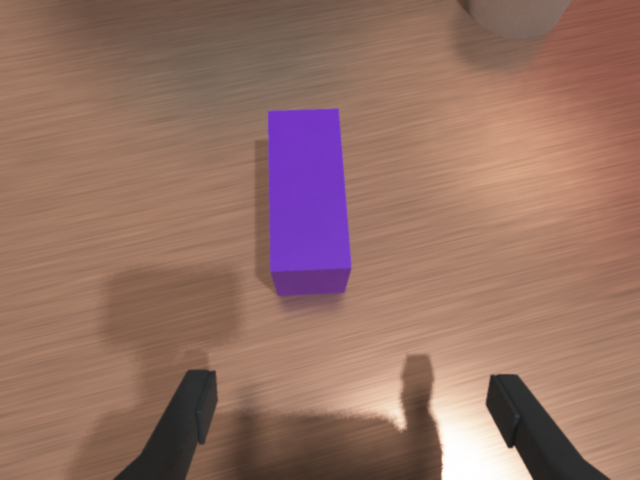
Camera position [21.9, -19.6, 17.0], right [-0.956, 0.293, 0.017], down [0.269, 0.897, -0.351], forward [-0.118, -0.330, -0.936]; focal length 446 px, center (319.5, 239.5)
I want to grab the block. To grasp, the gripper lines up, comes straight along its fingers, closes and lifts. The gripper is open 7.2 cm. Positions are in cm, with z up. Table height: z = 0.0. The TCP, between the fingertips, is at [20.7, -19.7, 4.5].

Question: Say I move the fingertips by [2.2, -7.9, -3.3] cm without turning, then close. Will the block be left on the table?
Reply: Yes.

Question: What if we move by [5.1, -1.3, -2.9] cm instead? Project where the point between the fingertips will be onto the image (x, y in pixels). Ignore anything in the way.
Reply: [181, 398]

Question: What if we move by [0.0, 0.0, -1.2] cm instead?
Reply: [349, 389]
